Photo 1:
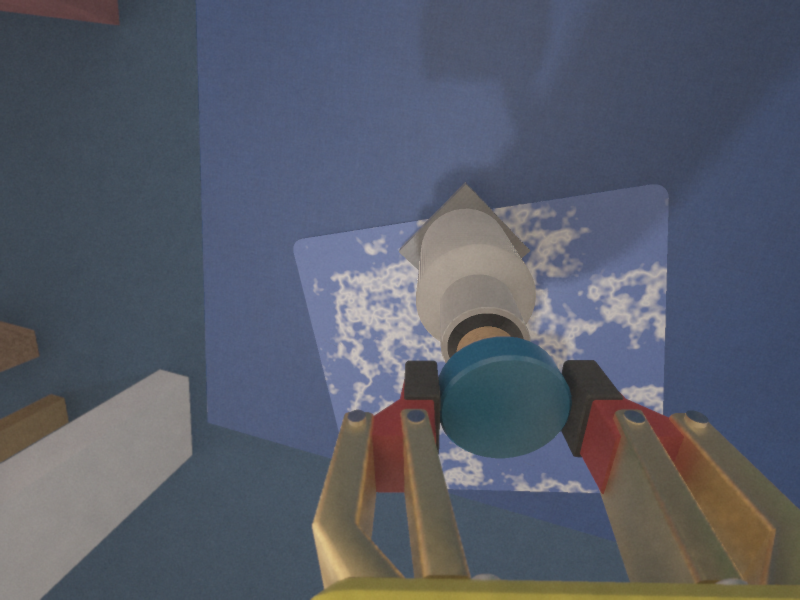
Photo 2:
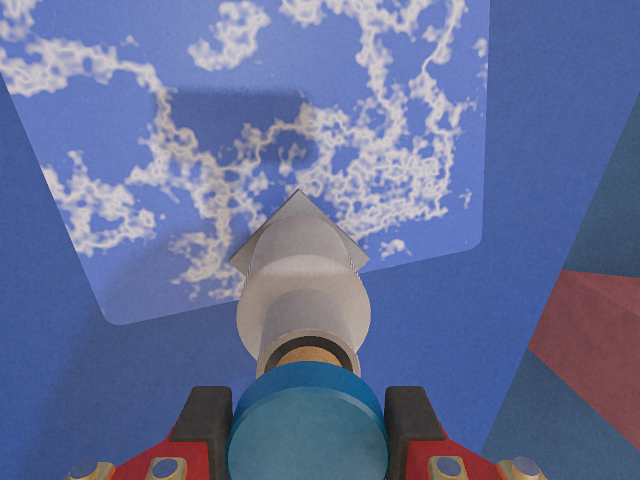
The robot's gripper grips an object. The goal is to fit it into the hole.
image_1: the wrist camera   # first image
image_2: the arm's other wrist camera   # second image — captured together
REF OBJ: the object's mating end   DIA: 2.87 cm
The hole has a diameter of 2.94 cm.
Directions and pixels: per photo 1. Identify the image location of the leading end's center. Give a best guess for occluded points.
x=485, y=351

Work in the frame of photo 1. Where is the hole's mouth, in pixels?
x=485, y=346

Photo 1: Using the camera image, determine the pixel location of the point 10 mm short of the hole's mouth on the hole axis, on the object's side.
x=488, y=361

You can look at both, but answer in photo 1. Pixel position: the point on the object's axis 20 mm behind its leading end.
x=496, y=384

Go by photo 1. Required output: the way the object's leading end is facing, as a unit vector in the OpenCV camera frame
[0.03, -0.42, 0.91]

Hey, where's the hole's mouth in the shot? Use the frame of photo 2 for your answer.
x=308, y=376

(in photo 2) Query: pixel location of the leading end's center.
x=309, y=377

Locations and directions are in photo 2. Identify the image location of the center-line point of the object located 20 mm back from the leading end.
x=308, y=421

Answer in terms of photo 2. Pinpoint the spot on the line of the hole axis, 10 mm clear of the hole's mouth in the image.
x=310, y=396

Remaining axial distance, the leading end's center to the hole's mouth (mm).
2.0 mm

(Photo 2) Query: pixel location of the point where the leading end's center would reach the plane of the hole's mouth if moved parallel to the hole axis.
x=308, y=373

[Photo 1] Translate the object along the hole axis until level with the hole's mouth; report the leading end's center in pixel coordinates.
x=485, y=349

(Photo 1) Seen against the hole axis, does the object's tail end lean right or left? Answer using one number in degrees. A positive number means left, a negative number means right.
-3

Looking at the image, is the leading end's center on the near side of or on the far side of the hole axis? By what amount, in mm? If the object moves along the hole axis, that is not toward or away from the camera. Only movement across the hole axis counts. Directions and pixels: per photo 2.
1.0 mm to the near side
